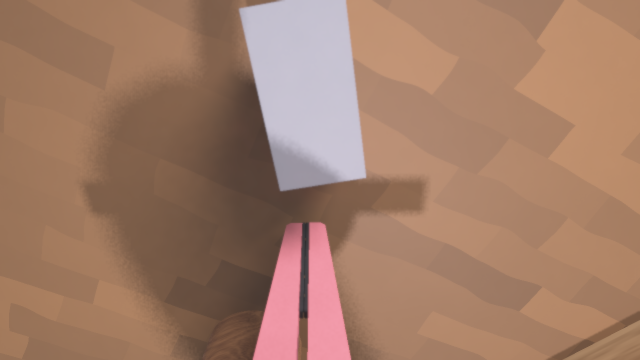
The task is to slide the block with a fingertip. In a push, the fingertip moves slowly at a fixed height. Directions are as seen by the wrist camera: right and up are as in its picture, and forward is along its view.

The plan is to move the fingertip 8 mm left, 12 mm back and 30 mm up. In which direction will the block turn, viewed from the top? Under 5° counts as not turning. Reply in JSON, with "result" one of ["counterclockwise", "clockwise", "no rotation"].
{"result": "clockwise"}
